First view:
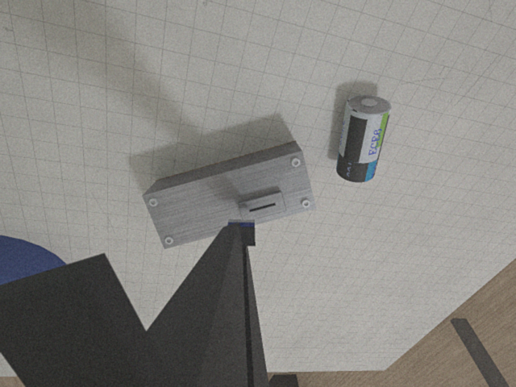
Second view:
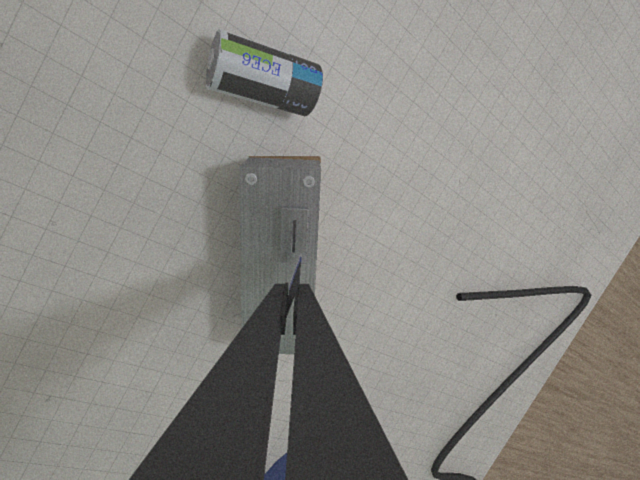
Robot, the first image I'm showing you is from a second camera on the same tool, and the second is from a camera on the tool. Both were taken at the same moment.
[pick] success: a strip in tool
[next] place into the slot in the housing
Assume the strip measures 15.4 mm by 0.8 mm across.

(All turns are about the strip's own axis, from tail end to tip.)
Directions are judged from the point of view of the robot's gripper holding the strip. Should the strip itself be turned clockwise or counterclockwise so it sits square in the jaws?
Counterclockwise

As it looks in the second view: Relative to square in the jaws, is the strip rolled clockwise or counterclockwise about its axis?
Clockwise

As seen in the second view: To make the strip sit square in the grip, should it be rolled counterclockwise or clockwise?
Counterclockwise

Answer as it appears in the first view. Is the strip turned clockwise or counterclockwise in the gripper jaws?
Clockwise
